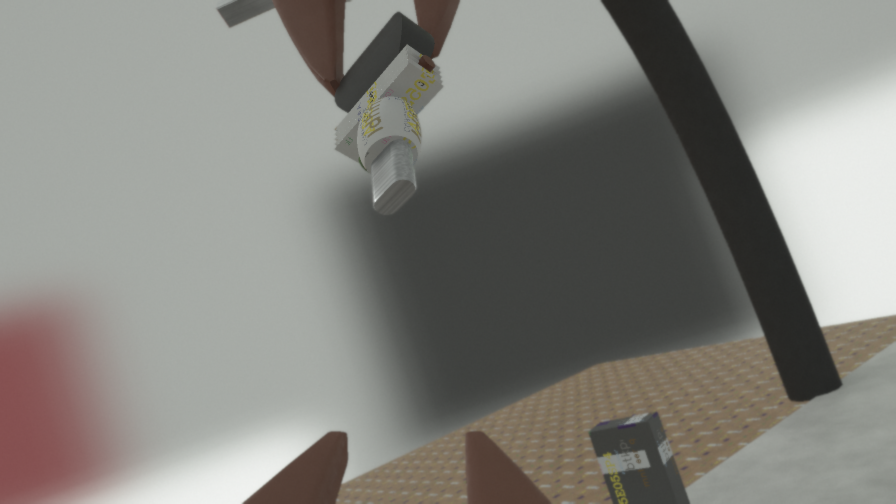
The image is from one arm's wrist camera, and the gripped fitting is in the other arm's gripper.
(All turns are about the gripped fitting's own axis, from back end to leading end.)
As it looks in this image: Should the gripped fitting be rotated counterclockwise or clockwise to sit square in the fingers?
Clockwise

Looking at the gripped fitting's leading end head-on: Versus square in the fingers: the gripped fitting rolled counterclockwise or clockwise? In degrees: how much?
Counterclockwise, 28 deg
